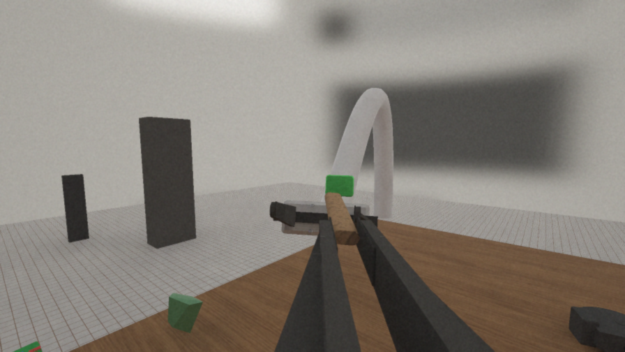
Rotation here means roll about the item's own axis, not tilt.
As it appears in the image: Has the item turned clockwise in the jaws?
Yes
